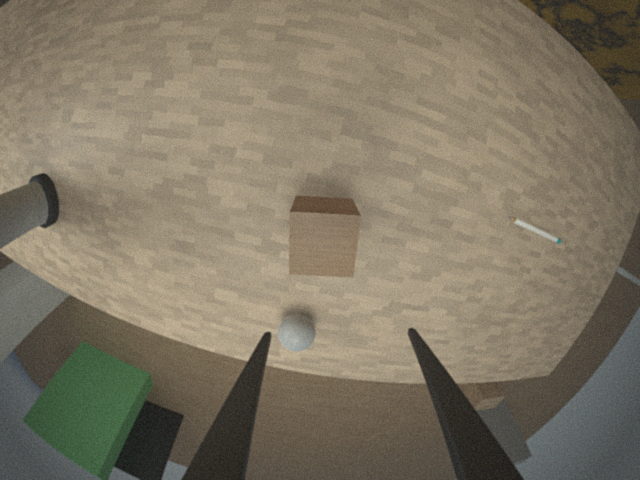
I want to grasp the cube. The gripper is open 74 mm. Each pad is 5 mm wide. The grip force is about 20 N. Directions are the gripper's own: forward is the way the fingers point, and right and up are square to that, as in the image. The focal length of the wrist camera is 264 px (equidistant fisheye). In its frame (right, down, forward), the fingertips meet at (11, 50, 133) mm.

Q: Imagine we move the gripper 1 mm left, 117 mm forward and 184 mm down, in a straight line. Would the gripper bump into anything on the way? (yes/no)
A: no
